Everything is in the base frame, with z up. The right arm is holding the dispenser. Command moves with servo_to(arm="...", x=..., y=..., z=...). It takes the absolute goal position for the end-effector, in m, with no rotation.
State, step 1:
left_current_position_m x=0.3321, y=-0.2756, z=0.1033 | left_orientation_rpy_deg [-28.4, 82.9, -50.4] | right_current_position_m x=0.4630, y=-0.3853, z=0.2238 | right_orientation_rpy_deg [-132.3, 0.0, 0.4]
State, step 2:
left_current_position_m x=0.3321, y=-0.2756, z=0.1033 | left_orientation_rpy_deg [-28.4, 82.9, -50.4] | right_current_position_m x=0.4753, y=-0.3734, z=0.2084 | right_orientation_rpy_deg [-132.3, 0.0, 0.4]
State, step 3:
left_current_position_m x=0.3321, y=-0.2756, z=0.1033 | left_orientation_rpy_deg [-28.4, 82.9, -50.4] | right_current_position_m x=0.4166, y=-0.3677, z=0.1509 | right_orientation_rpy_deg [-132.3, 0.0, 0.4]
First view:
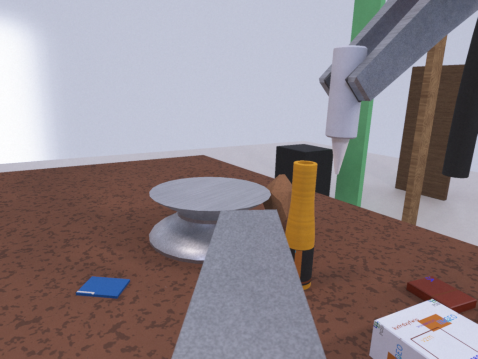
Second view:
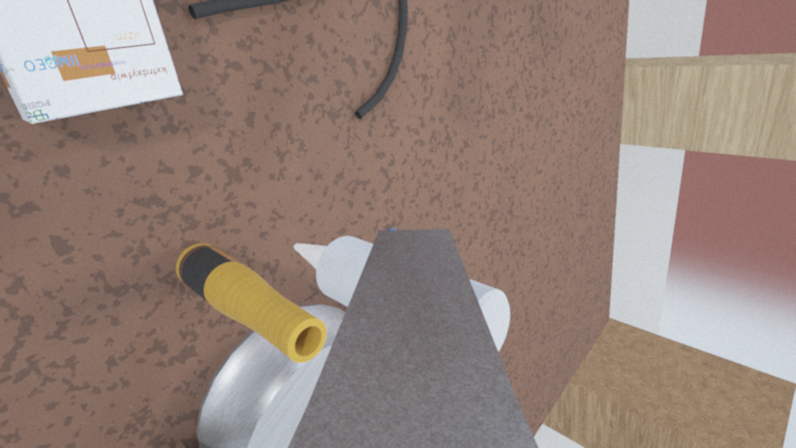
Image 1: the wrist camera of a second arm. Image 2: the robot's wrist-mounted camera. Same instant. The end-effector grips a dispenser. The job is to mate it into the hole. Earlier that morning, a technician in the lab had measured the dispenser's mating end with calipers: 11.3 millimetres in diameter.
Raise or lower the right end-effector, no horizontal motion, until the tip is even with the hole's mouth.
servo_to(arm="right", x=0.4166, y=-0.3677, z=0.1507)
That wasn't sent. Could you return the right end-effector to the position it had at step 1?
servo_to(arm="right", x=0.4630, y=-0.3853, z=0.2238)
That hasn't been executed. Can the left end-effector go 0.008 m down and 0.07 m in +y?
servo_to(arm="left", x=0.3321, y=-0.2056, z=0.0953)
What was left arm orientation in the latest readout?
[-28.4, 82.9, -50.4]
